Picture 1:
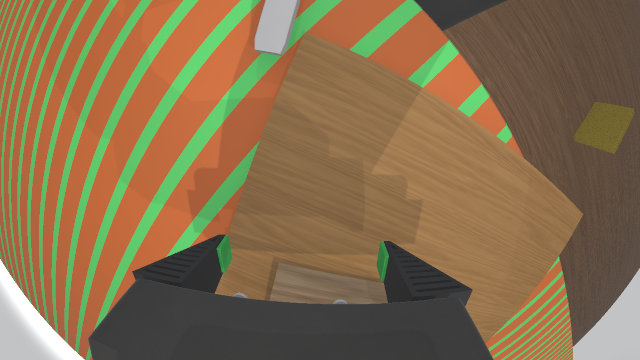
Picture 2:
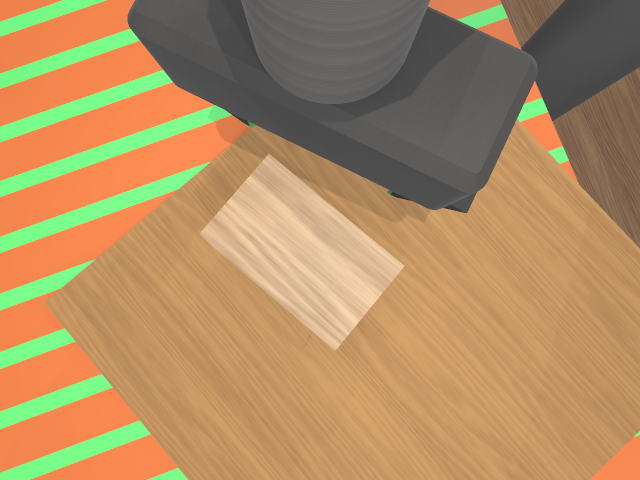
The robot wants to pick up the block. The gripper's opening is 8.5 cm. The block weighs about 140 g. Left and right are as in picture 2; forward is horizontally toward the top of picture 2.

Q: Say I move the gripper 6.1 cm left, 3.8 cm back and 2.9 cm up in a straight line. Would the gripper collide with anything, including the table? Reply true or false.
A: true
